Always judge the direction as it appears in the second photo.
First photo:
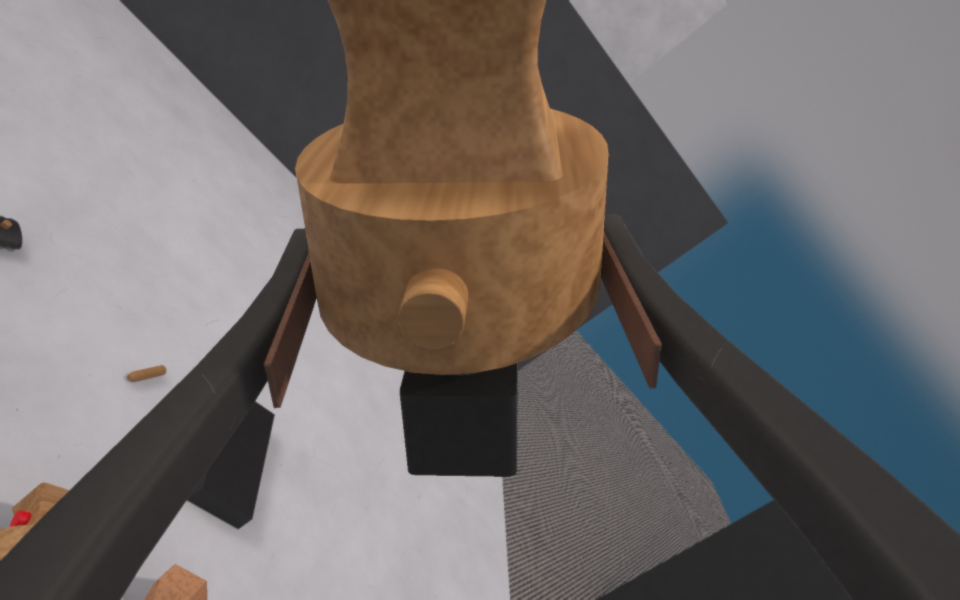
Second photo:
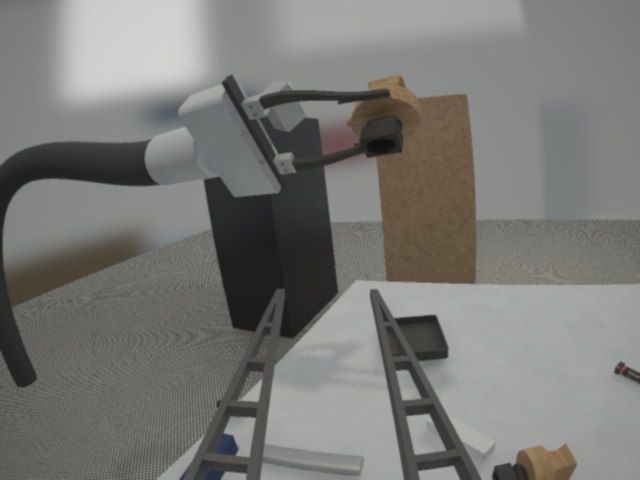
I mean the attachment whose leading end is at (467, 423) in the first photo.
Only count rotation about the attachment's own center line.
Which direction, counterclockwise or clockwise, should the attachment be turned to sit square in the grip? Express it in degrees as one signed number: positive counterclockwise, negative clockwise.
-5.9

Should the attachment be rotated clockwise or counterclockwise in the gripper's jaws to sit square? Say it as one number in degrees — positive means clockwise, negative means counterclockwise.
5.9
